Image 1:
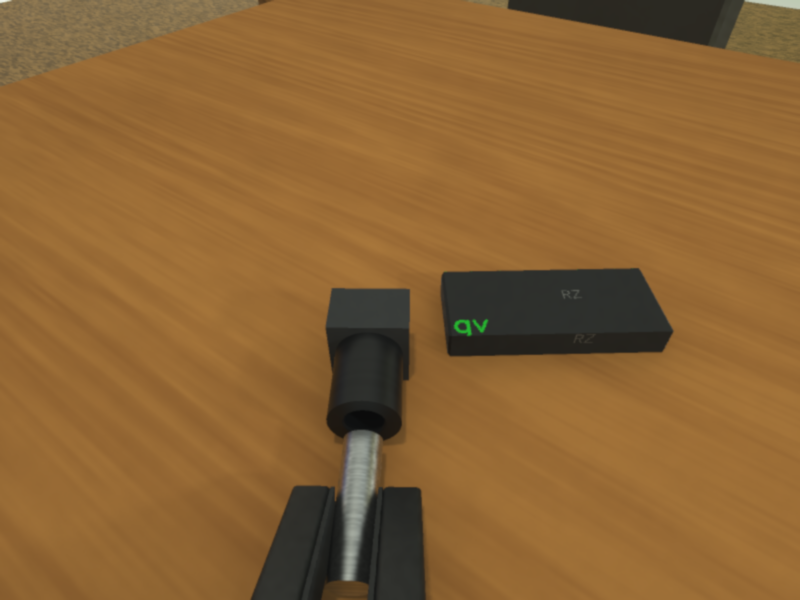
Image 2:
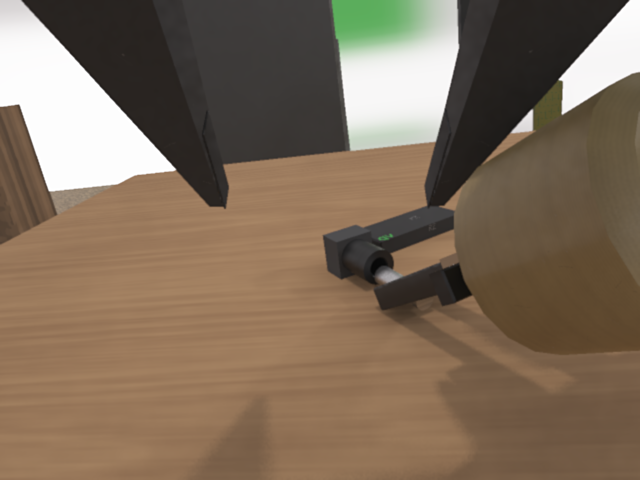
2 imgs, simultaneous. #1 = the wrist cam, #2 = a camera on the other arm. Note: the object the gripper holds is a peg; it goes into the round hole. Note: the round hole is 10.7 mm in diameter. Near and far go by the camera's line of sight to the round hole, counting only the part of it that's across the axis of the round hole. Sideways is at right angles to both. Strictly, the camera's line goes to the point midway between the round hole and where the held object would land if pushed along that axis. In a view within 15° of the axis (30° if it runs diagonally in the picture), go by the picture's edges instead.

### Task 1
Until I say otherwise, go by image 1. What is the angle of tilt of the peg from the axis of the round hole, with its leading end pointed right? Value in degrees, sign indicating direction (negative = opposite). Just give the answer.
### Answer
+1
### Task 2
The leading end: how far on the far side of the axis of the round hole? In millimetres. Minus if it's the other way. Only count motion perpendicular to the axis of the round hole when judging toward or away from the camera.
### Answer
+3.5
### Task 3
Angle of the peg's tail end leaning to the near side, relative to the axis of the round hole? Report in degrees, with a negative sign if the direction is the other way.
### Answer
-1
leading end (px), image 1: (363, 440)
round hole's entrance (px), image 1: (364, 422)
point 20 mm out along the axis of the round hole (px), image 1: (358, 495)
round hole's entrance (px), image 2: (379, 267)
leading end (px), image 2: (382, 275)
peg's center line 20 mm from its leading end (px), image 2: (405, 288)
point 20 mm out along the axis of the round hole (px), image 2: (401, 279)
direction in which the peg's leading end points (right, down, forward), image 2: [-0.46, -0.27, 0.85]
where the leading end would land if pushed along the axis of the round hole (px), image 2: (379, 273)
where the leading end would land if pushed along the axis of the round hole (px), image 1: (364, 430)
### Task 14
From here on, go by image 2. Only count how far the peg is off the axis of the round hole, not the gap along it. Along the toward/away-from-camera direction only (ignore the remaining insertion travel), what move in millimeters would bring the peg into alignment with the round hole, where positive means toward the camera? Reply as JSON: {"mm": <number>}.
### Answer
{"mm": 2.1}
